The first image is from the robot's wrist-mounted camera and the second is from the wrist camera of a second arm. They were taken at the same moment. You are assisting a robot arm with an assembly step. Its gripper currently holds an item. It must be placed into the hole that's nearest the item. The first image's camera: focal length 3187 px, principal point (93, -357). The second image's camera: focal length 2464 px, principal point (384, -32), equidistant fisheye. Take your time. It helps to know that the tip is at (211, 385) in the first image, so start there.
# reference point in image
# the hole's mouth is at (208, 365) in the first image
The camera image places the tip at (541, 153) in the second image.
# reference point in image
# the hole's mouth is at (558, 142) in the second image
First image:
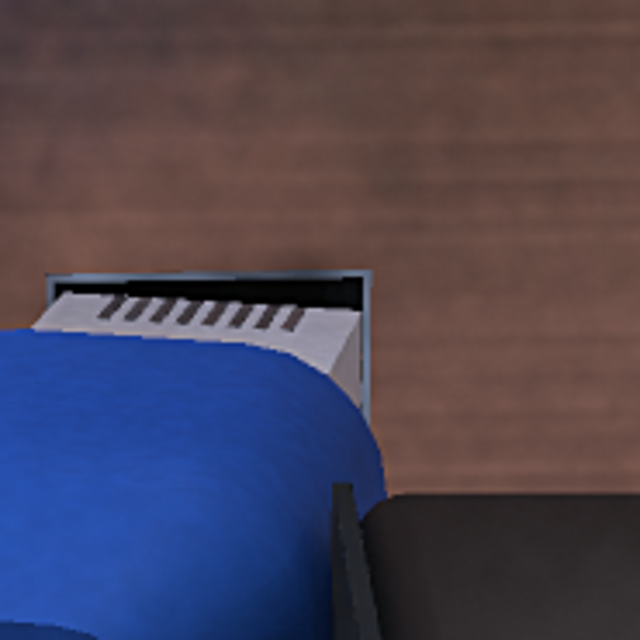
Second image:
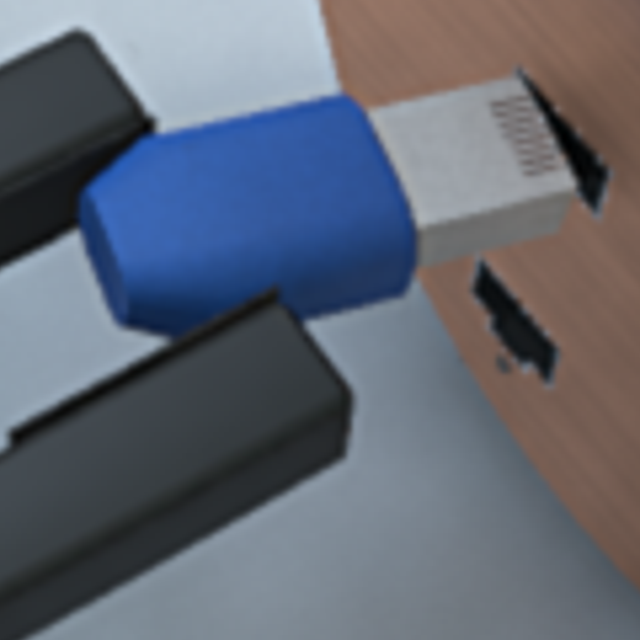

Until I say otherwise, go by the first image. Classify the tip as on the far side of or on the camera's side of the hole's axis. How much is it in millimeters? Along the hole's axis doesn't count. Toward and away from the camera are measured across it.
far side, 0.1 mm
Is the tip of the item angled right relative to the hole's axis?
yes
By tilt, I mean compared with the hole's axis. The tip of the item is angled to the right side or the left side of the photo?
It is angled to the right side.
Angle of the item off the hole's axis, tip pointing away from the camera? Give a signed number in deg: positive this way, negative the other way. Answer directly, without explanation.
9
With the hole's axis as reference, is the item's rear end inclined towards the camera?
yes
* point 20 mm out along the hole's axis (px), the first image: (246, 595)
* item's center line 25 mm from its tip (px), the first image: (71, 594)
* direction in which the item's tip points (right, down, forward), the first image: [0.21, -0.03, 0.98]
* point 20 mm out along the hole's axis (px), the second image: (362, 258)
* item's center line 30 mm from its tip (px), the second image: (201, 235)
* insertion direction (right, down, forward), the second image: [0.81, -0.43, 0.40]
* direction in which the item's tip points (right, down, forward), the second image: [0.91, -0.19, 0.38]
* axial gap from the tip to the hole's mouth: 1.8 mm
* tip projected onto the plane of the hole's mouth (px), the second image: (558, 142)
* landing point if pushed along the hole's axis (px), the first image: (208, 367)
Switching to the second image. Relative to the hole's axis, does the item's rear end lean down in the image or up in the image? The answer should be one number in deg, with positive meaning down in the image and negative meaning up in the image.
-15
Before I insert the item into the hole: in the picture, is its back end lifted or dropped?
Lifted
